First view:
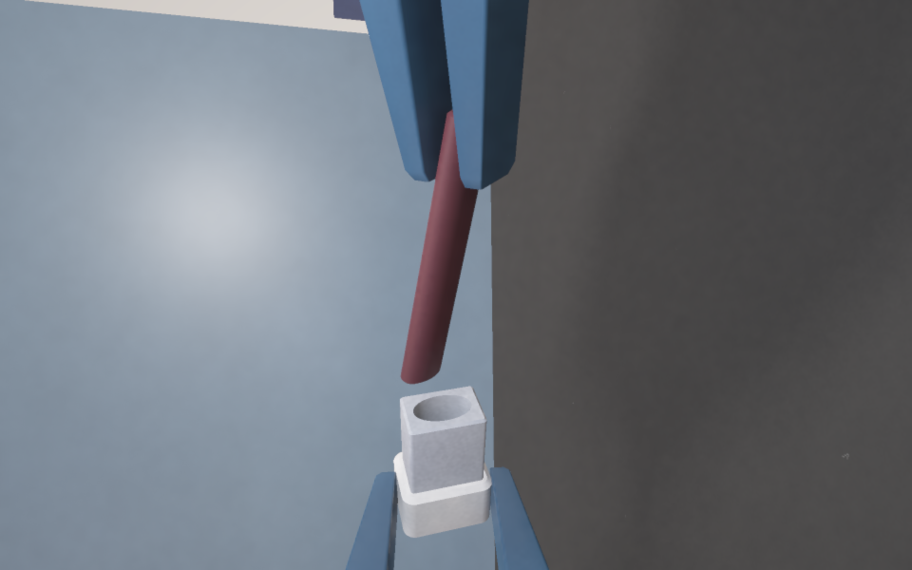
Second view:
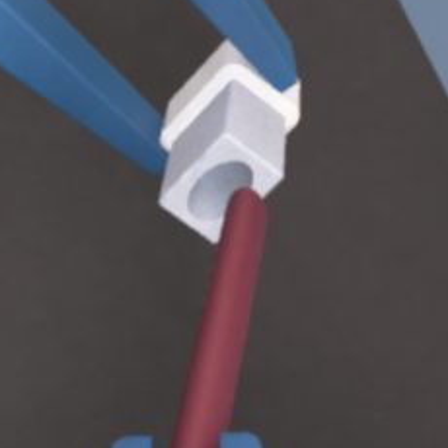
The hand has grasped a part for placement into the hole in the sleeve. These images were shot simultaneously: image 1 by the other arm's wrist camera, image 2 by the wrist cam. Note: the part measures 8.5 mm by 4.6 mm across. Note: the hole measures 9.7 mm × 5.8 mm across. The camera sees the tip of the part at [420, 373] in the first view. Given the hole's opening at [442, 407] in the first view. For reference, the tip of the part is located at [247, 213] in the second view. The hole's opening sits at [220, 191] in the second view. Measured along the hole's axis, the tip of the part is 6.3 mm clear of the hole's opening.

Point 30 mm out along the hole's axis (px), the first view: [443, 242]
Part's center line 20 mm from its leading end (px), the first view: [443, 259]
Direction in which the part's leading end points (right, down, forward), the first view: [-0.18, 0.88, 0.43]
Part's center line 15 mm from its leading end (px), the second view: [225, 317]
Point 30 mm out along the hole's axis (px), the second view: [195, 367]
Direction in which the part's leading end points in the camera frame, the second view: [0.15, -0.57, 0.81]
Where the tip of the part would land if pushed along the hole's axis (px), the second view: [250, 182]
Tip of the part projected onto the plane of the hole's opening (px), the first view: [421, 403]
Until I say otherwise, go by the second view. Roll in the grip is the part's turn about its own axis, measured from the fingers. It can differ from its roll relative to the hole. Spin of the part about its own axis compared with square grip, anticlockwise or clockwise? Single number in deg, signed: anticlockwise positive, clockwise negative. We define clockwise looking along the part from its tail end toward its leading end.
1
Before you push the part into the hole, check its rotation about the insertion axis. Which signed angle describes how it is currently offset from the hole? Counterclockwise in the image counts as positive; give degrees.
+39°
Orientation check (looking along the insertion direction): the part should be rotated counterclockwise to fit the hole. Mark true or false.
False
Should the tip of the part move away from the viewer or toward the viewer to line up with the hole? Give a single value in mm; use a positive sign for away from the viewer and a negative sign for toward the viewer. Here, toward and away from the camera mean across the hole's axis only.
1.6
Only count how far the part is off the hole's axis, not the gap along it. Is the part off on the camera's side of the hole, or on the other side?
the camera's side
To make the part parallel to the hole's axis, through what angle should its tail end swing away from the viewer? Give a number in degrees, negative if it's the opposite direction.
-10
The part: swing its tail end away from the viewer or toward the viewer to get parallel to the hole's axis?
Toward
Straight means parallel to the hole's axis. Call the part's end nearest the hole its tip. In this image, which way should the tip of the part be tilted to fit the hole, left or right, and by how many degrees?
Left, 4 degrees
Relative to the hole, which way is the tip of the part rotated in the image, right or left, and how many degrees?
Right, 4 degrees
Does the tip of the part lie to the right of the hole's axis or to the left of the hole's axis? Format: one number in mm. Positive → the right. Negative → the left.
3.3
